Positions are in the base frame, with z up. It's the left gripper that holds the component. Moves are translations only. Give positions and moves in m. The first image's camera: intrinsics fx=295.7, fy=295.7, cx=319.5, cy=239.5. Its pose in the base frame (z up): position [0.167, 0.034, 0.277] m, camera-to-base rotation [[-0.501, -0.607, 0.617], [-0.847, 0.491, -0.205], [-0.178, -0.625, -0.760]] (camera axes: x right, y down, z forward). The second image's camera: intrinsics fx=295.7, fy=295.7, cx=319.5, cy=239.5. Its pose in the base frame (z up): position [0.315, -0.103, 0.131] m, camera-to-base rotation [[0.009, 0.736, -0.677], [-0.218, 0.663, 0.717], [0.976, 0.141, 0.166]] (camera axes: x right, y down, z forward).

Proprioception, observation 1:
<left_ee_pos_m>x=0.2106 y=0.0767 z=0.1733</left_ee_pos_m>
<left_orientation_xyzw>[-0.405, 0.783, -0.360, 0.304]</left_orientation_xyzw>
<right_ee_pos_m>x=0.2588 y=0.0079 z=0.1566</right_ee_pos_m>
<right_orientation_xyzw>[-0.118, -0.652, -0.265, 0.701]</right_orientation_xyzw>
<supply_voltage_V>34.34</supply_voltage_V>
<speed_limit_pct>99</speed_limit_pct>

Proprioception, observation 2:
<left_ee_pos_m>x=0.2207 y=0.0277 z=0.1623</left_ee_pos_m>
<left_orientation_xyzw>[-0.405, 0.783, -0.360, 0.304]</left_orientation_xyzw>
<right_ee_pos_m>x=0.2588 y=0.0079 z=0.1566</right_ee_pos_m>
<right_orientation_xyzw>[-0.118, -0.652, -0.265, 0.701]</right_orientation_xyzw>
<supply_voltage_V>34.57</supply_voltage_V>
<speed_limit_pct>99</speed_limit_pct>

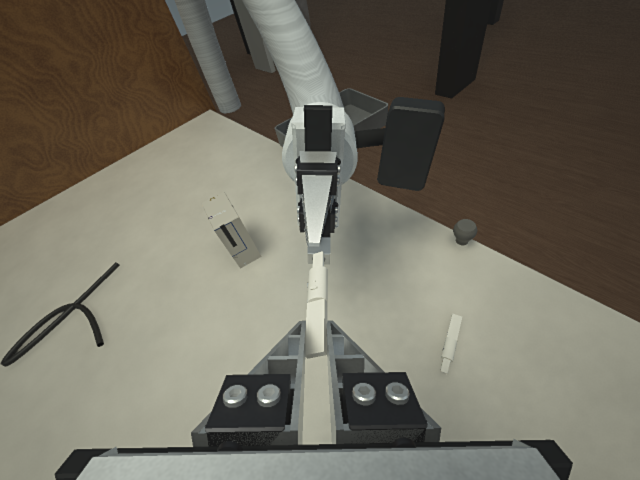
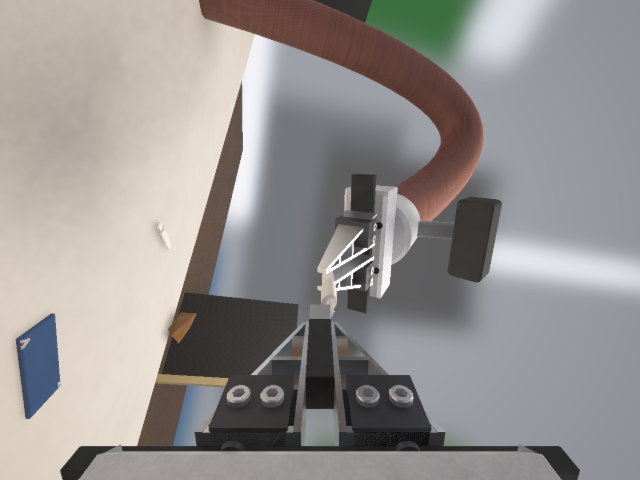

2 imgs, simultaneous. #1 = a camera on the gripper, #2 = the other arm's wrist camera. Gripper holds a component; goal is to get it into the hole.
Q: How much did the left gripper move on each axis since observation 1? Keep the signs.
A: x=0.0101 y=-0.0490 z=-0.0110

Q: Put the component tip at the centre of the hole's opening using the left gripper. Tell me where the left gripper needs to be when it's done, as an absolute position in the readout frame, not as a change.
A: x=0.2208 y=0.0285 z=0.1583

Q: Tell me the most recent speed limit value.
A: 99%
